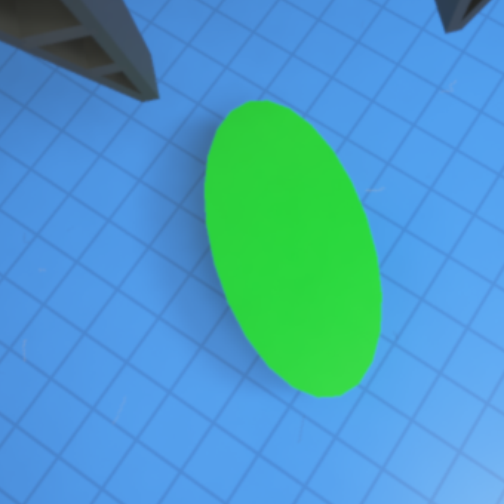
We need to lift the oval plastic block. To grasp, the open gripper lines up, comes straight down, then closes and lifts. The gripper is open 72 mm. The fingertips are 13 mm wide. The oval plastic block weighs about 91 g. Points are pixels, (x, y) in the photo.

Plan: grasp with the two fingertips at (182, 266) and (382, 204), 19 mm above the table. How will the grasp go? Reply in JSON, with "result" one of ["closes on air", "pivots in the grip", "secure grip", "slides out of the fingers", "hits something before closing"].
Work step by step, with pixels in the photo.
Way in: clear.
The fingers overlap it by 4 mm from their tips.
Width at the pads: 53 mm
Once gripped, the pads press on it head-on.
Weight: about 91 g
Center of mass: (294, 248), 4 mm horizontally from the middle of where it's gripped
The pads can hold that.
Answer: {"result": "secure grip"}
